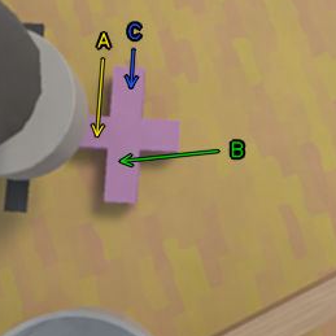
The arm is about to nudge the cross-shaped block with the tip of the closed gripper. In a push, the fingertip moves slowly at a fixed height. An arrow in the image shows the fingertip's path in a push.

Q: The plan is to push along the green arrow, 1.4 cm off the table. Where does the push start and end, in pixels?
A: From [218, 151] to [121, 161]

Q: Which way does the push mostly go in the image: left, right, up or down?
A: left

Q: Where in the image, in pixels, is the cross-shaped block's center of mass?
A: [125, 135]

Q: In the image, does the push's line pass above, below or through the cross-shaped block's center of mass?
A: Below it

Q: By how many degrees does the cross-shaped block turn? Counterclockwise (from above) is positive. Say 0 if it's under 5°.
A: -25
